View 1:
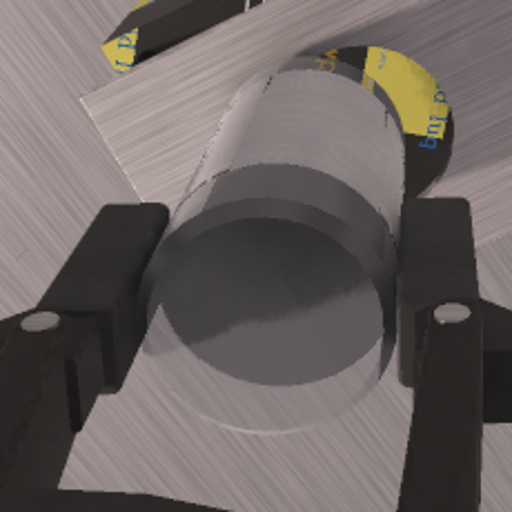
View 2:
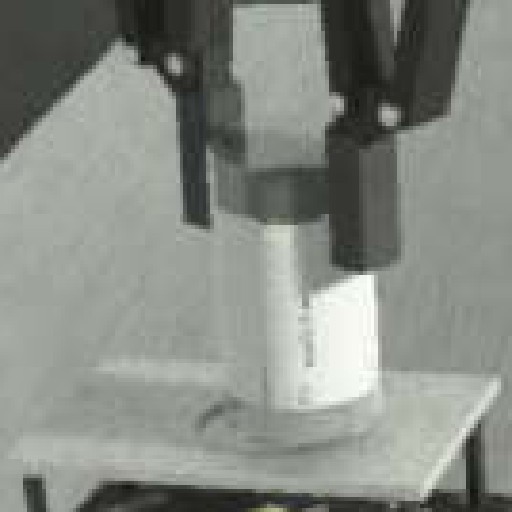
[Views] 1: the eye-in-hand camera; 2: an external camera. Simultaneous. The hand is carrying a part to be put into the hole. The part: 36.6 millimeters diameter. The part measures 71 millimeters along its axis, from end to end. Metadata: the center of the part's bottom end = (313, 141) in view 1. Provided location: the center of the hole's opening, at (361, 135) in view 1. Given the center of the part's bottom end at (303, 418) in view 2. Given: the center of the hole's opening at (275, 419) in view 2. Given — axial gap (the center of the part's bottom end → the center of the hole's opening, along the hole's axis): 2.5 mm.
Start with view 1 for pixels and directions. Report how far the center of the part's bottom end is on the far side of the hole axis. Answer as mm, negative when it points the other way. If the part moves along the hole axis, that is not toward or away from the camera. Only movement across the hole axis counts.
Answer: 1.1
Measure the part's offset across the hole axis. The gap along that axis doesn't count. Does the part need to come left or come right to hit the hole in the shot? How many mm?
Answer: Right, 9.5 mm
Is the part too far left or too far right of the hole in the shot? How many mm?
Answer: Left, 9.5 mm
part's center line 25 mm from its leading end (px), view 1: (300, 191)
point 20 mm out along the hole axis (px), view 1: (360, 174)
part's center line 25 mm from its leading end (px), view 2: (297, 320)
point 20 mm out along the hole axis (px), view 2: (268, 341)
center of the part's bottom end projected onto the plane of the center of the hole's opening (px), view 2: (303, 428)
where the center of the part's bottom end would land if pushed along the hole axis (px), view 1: (314, 136)
